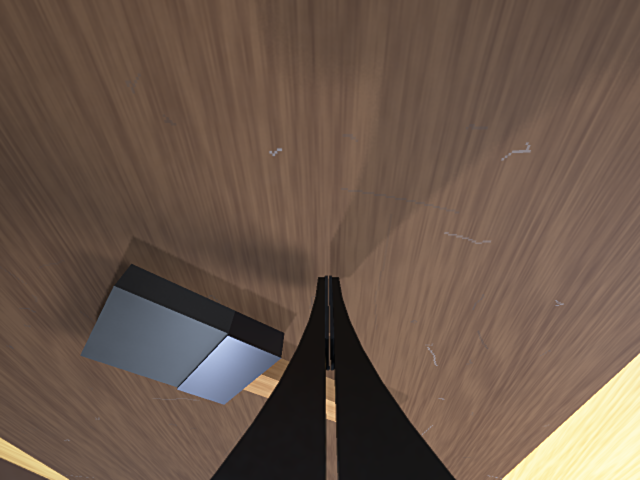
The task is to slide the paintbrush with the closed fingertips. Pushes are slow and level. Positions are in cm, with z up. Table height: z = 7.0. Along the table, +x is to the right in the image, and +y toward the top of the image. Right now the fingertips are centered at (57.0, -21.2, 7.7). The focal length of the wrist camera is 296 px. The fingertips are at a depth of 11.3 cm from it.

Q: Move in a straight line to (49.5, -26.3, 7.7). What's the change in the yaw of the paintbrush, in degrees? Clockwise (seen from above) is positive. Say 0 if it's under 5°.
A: -31

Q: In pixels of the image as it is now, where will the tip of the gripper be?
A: (173, 363)
